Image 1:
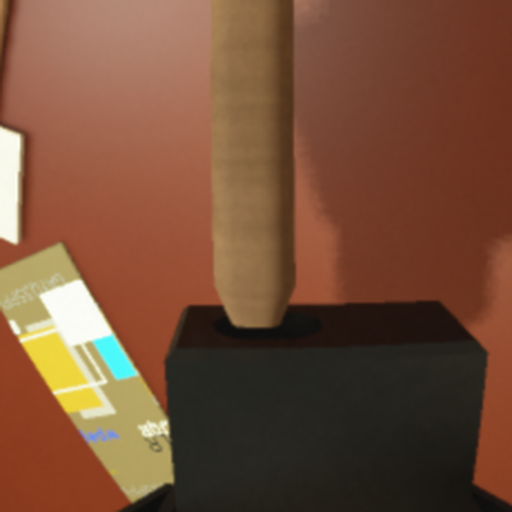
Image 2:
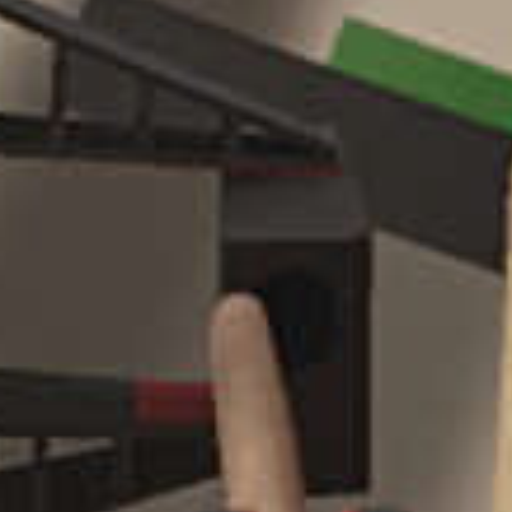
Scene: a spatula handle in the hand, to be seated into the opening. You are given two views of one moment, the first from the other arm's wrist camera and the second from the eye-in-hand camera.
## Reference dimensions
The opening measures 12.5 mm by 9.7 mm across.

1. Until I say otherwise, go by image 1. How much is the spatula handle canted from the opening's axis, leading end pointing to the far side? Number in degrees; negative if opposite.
-3
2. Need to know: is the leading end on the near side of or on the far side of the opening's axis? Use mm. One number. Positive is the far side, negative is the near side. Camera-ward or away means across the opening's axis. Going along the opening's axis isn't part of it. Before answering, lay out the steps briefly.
Image 1: leading end at [256, 322], opening at [267, 324]
Image 2: leading end at [235, 318], opening at [294, 321]
Let g be the gap along the axis, d the offset away from image 1's camera, and s the offset to the right in image 1
s ≈ -1.3 mm
In image 1 it looks 0.3 mm out along the axis: 0.94 g + 0.33 d = 0.3
In image 2 it looks -6.3 mm across the axis (right is positive): 0.99 d - 0.13 s = -6.3
Solving: g = 2.6 mm, d = -6.5 mm
Answer: -6.5
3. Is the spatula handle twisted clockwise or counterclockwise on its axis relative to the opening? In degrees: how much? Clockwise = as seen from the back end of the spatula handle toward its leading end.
11° clockwise
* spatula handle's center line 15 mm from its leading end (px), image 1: [253, 176]
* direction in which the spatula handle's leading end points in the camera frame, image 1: [0.01, 1.00, 0.06]
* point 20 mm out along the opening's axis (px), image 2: [303, 387]
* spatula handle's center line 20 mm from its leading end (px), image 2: [246, 383]
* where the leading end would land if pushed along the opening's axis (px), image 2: [235, 311]
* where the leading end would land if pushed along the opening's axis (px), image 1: [256, 345]
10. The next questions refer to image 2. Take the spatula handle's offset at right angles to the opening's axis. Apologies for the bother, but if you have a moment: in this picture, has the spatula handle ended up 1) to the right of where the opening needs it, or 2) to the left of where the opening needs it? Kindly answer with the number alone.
2
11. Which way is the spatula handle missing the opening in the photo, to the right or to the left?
It's missing it to the left.
